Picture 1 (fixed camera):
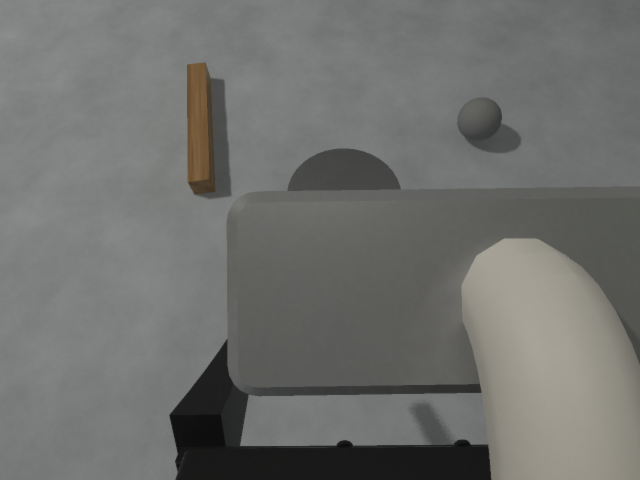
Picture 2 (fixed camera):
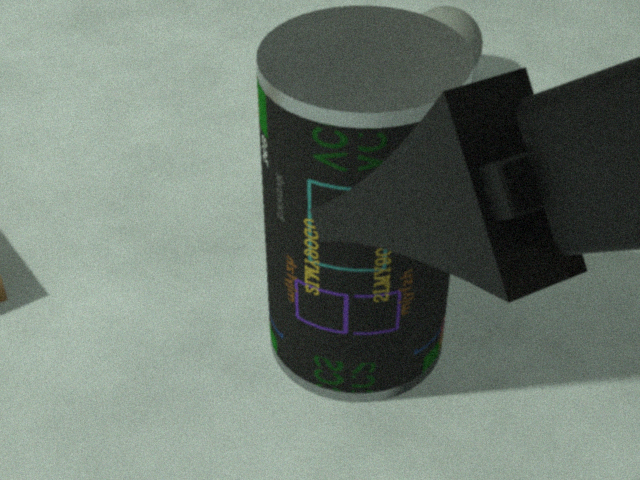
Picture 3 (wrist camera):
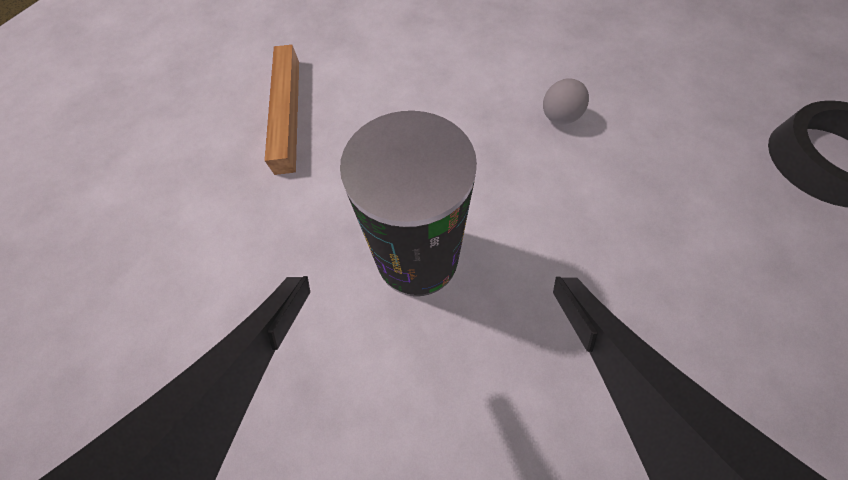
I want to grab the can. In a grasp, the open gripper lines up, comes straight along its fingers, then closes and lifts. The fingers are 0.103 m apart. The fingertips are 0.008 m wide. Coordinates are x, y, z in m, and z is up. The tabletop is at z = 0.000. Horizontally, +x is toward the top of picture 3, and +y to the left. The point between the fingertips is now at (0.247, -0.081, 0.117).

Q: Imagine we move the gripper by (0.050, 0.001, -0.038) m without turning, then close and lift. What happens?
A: It's held firmly, and lifts cleanly.
